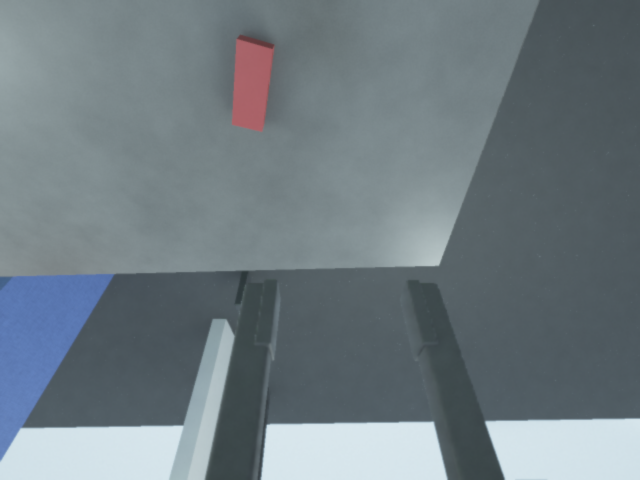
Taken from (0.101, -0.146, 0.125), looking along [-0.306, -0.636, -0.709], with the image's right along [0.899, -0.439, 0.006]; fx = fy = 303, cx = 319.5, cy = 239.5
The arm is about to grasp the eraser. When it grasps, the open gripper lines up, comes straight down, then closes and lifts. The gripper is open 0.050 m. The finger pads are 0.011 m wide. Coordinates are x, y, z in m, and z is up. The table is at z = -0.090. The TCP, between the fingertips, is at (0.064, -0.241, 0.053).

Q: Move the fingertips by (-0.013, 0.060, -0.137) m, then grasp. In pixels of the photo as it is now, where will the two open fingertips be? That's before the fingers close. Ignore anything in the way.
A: (229, 59) and (311, 59)

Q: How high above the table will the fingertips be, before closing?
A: 0.005 m

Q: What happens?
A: It's held firmly, and lifts cleanly.

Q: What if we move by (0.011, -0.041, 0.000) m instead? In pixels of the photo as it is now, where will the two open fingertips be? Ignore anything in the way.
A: (343, 328) and (447, 328)

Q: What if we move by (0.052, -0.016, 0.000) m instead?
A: (415, 276) and (544, 276)

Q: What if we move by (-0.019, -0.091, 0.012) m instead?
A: (331, 397) and (416, 396)
